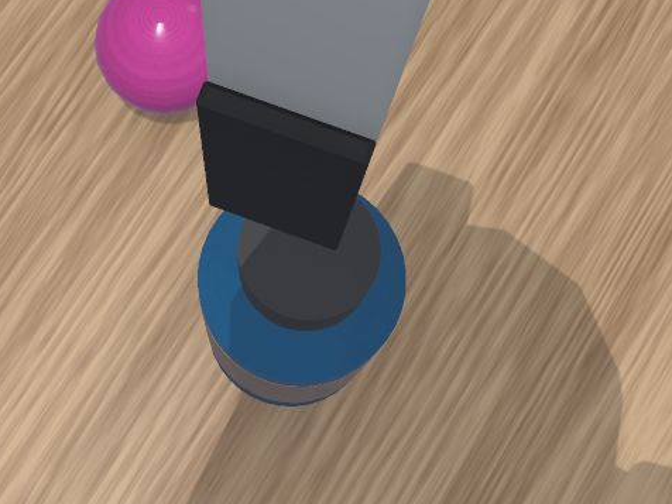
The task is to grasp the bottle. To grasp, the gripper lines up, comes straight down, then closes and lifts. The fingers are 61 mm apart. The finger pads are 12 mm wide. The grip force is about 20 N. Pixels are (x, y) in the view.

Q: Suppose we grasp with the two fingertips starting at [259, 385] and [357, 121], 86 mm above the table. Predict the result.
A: It's held firmly, and lifts cleanly.
